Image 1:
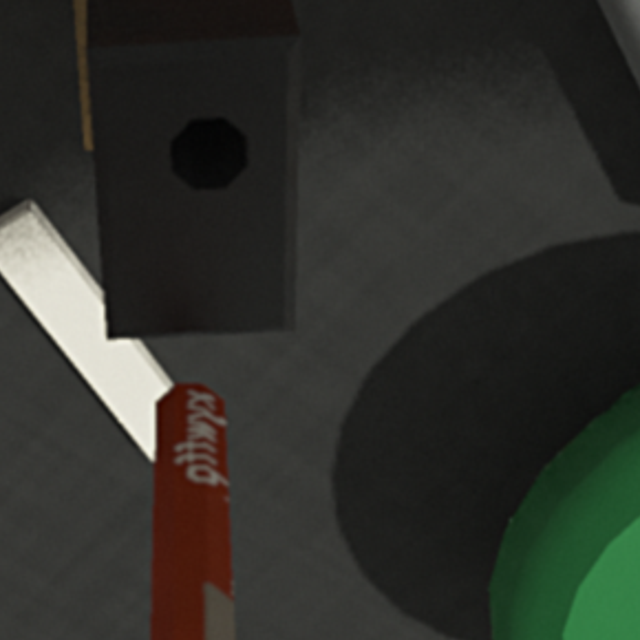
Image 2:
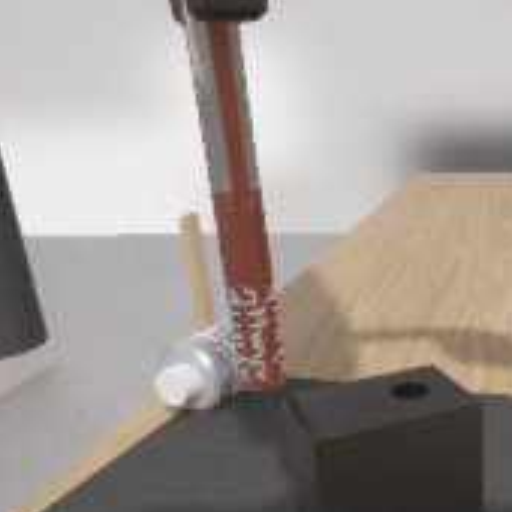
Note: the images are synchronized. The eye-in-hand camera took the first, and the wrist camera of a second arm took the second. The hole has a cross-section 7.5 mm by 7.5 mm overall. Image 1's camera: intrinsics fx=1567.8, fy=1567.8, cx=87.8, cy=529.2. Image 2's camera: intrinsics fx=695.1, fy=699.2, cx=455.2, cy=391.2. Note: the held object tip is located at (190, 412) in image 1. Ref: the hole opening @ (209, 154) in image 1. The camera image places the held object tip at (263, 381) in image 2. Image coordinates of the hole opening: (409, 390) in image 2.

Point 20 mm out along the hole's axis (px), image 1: (221, 255)
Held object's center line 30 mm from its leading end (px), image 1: (192, 602)
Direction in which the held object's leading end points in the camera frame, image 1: [0.04, -0.62, 0.78]
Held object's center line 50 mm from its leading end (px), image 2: (216, 57)
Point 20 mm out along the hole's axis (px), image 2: (404, 285)
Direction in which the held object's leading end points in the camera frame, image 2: [0.03, 0.93, 0.37]
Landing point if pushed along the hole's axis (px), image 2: (268, 414)
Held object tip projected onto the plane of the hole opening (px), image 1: (187, 379)
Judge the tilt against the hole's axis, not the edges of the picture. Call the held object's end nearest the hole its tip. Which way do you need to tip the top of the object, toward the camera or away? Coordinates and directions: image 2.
toward
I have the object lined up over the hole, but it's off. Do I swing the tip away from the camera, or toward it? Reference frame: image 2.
Away from the camera.
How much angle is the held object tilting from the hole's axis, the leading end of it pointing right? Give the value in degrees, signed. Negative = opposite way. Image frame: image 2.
0
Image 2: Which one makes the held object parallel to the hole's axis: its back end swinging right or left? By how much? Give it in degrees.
0°
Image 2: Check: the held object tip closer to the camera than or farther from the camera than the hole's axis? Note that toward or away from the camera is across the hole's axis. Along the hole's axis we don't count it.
Closer
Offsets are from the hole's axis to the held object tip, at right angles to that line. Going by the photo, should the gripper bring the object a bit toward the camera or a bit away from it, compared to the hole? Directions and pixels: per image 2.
A bit away from the camera, 4.5 mm.
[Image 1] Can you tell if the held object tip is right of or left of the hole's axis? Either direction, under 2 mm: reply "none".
Left
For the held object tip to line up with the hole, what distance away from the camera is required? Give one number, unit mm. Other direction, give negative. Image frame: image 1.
-25.5
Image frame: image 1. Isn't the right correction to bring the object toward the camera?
Yes
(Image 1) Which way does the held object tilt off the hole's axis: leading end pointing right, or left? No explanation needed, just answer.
Right
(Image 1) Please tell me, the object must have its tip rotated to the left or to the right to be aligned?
To the left.
